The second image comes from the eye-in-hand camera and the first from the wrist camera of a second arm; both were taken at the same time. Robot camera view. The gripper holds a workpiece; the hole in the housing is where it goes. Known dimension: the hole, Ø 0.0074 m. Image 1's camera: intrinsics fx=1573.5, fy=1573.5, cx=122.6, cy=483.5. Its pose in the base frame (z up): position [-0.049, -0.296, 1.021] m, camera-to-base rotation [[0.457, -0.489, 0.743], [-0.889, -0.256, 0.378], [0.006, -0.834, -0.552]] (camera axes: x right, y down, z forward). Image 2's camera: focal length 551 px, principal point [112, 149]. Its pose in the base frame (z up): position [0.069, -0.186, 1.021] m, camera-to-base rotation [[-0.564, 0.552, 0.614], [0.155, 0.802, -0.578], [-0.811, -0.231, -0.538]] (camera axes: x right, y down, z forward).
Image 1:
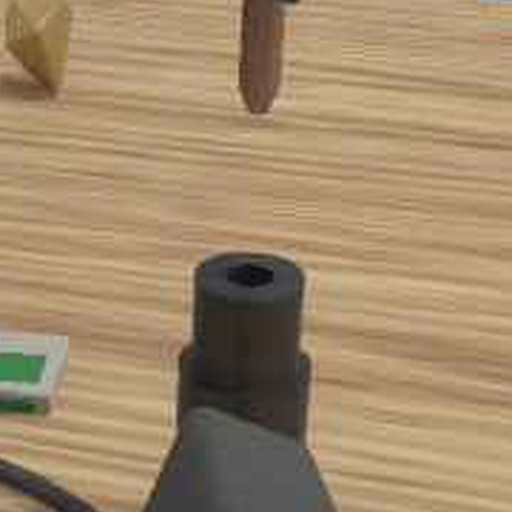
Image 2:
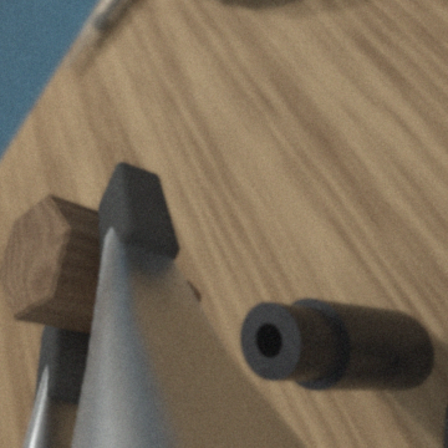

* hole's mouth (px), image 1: [249, 275]
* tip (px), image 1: [257, 110]
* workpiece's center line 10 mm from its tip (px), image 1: [262, 38]
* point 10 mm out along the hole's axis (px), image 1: [253, 212]
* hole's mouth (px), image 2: [268, 340]
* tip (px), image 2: [195, 298]
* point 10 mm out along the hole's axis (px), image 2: [237, 338]
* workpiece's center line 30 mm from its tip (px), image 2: [65, 263]
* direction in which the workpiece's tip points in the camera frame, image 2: [0.75, 0.33, 0.57]
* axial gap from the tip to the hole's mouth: 0.0288 m
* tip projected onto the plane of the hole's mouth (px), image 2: [294, 309]
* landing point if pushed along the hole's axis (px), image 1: [247, 305]
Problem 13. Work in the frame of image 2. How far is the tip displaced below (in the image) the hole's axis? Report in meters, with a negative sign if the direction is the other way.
-0.0068
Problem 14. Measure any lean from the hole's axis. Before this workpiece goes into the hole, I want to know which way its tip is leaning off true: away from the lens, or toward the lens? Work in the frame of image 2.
Away from the lens
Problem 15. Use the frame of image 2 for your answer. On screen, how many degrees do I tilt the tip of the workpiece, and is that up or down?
5°, up
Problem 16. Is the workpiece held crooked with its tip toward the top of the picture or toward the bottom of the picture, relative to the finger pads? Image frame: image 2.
down
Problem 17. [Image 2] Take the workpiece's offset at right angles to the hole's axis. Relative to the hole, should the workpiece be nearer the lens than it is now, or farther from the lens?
Farther
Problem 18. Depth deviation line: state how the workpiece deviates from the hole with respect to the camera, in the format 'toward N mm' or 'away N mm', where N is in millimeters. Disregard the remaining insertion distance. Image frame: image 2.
toward 6.8 mm
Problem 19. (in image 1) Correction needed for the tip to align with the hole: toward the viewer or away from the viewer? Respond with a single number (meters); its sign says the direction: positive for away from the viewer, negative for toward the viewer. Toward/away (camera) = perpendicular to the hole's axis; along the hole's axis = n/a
0.0096
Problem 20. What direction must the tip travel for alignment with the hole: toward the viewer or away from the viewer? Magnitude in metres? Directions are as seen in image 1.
away, 0.0096 m
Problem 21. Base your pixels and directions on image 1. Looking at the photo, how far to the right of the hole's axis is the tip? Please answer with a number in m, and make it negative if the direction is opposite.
-0.0001
